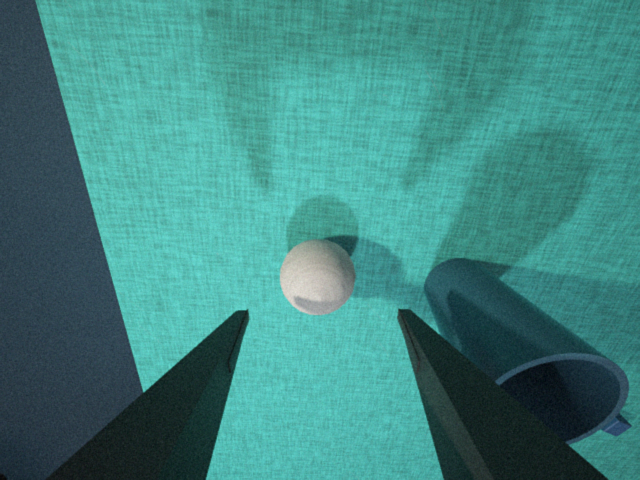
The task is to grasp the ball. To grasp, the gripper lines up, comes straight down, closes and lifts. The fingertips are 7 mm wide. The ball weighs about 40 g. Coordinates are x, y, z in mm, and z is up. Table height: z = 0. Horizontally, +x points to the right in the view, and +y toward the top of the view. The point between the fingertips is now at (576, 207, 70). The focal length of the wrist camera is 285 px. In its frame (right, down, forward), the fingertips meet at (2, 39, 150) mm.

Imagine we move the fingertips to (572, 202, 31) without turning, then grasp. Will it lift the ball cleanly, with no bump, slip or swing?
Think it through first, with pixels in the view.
Open fingertips: (257, 282) and (376, 281)
Their height above the table: 31 mm
Way in: clear.
The fingers overlap it by 20 mm from their tips.
Width at the pads: 48 mm
Once gripped, the pads press on it about 10° from head-on.
Weight: about 40 g
Center of mass: (317, 276), 1 mm horizontally from the middle of where it's gripped
The pads can hold that.
Answer: Yes

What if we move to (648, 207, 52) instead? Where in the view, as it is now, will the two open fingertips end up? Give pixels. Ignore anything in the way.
(380, 295) and (515, 294)

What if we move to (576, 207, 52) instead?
(256, 294) and (390, 293)

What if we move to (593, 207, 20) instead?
(290, 267) and (404, 266)

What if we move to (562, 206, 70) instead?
(223, 315) and (370, 314)
